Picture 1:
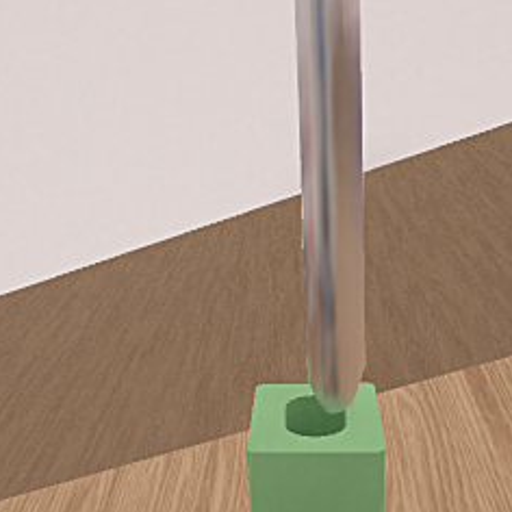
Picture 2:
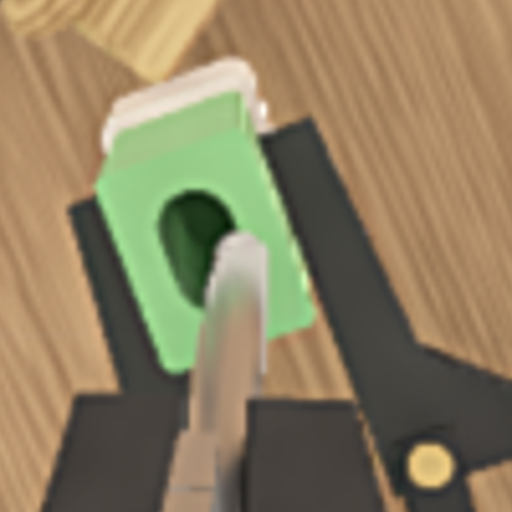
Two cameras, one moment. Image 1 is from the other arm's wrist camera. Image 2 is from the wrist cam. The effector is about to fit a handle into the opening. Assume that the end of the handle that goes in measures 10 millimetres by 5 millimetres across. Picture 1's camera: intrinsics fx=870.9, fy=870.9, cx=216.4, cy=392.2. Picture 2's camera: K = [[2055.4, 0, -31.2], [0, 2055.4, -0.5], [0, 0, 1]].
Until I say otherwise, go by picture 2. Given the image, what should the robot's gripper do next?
Roll the handle 21° anticlockwise, as seen from its tail end. Move the handle 4 mm to the left and 2 mm toward the top of the picture. Then slide it straight in.
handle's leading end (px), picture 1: (337, 403)
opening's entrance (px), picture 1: (315, 415)
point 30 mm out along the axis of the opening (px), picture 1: (312, 170)
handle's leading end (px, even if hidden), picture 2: (242, 277)
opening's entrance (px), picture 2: (204, 251)
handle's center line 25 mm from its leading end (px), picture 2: (236, 326)
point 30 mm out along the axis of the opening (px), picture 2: (202, 317)
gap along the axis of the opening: 3 mm
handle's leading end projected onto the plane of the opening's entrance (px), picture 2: (242, 271)
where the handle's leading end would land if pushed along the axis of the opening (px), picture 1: (337, 425)
